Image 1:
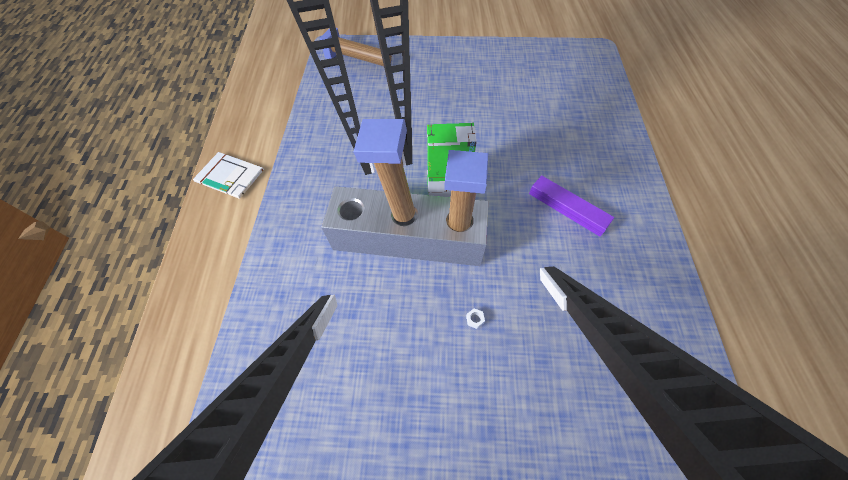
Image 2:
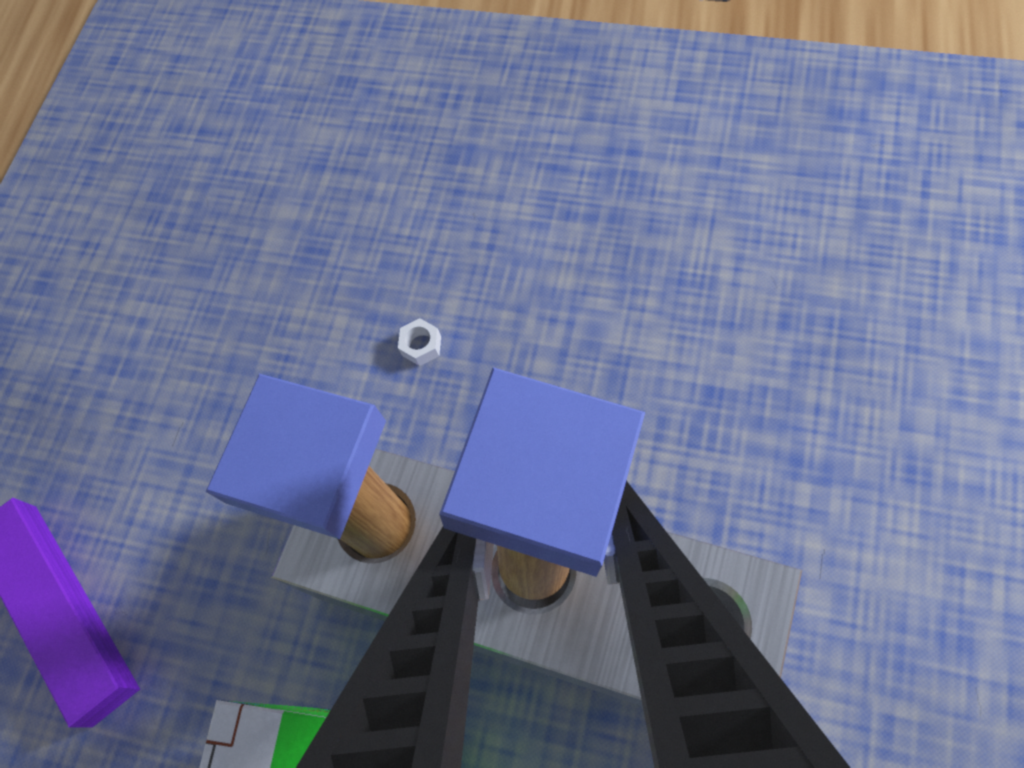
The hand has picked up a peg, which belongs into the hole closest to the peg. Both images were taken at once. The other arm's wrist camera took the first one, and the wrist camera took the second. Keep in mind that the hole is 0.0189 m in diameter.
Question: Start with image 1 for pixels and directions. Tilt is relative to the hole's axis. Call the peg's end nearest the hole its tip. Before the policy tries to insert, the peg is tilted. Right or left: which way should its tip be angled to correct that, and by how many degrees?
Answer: Left, 6 degrees

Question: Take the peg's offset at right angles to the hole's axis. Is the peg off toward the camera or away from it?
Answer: toward

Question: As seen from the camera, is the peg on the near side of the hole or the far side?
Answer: near
